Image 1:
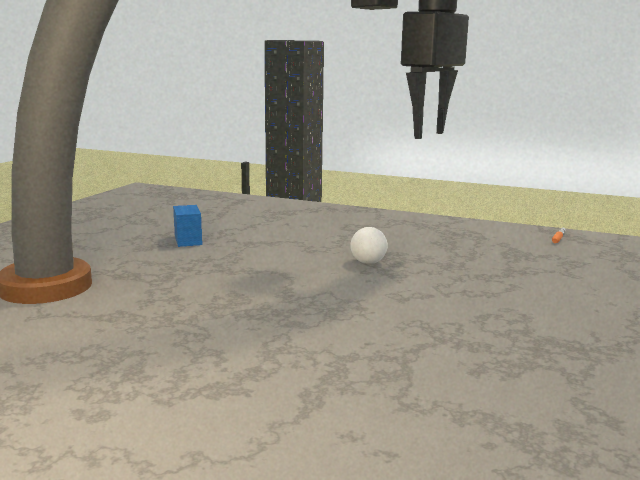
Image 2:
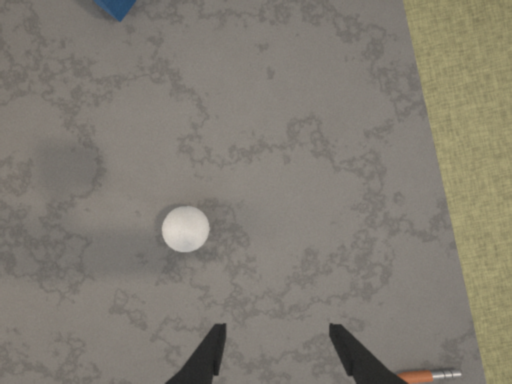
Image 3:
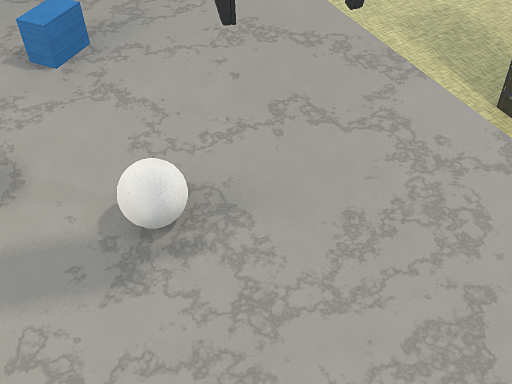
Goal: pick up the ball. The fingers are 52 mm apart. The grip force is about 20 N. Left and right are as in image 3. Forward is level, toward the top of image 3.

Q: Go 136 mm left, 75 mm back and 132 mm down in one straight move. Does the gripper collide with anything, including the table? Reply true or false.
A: false
